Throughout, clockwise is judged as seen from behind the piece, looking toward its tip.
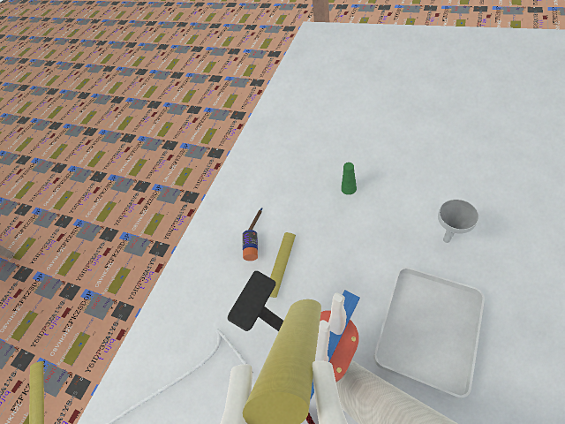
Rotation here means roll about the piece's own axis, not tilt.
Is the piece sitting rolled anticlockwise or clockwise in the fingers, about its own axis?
anticlockwise
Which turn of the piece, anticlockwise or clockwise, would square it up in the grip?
clockwise
